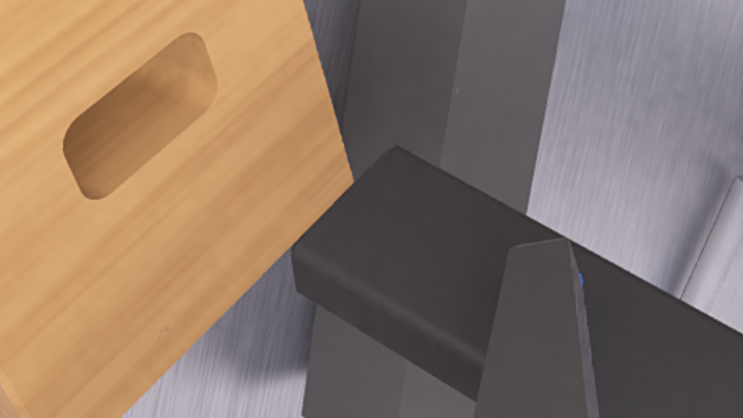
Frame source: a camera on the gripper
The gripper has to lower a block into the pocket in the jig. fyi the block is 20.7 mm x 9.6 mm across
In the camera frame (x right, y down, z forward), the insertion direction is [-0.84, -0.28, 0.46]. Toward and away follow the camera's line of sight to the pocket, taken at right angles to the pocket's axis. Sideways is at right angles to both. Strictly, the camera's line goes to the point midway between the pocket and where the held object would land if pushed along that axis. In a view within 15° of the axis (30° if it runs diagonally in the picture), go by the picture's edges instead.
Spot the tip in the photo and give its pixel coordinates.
(345, 214)
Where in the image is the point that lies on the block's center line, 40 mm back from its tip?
(621, 375)
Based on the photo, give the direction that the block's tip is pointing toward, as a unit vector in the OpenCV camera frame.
[-0.85, -0.40, 0.35]
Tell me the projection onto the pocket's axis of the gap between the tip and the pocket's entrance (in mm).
35.0 mm
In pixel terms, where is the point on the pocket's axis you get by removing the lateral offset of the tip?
(341, 203)
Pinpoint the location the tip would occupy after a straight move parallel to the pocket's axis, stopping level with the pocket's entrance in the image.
(150, 125)
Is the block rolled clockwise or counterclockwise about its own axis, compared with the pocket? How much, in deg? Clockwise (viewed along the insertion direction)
0 deg
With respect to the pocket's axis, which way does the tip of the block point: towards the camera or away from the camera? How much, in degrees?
towards, 8 deg
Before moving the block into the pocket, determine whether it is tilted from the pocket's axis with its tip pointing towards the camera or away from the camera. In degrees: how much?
towards, 8 deg
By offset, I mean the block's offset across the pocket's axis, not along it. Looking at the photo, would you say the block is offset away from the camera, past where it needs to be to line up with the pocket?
Yes
